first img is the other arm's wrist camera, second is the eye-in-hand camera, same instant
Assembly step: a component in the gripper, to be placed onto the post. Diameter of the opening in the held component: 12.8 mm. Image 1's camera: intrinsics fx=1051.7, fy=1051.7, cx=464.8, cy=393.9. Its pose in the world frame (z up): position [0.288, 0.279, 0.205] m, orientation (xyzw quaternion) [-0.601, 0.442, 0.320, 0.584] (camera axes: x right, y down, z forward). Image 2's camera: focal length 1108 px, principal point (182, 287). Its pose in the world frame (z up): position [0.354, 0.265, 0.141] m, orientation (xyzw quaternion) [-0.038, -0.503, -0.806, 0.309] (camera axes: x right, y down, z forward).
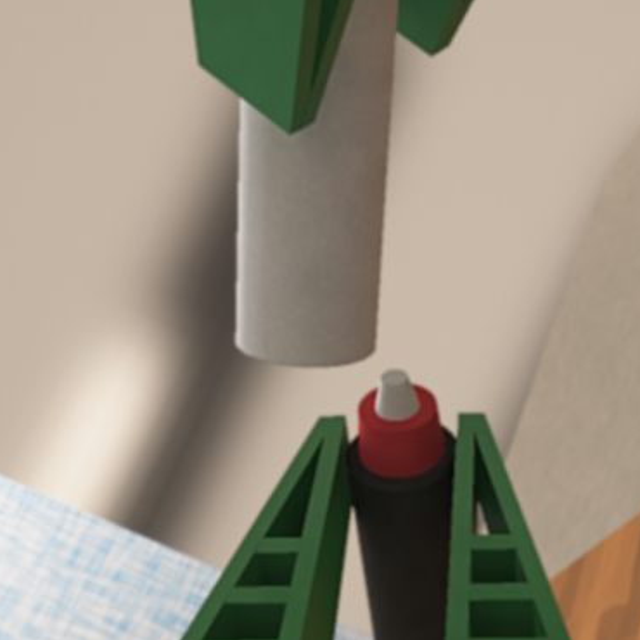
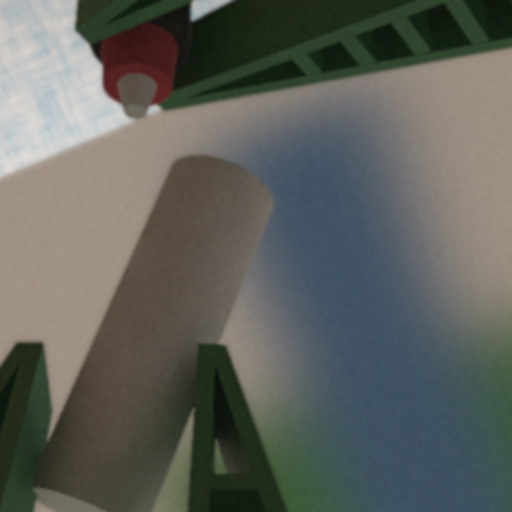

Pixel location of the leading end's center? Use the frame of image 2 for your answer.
(222, 186)
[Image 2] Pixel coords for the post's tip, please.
(135, 112)
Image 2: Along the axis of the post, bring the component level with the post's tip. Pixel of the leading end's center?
(223, 117)
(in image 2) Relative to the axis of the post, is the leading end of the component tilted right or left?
Right
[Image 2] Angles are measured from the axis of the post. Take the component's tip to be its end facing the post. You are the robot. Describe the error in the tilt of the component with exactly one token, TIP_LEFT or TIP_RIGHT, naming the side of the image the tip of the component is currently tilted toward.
TIP_RIGHT
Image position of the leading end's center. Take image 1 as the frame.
(306, 346)
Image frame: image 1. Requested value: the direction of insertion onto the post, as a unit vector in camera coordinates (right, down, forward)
[0.05, 0.79, 0.61]
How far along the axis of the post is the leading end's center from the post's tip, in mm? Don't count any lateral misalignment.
12 mm
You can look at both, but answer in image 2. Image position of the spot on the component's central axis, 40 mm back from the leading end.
(116, 436)
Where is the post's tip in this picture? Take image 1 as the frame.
(394, 376)
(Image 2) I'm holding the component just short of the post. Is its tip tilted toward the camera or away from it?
Toward the camera.
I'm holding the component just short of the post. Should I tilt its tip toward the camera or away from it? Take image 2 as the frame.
Away from the camera.
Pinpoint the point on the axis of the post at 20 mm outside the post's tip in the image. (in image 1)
(379, 241)
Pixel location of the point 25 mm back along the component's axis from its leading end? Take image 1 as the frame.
(315, 125)
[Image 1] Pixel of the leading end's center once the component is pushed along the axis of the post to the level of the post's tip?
(320, 428)
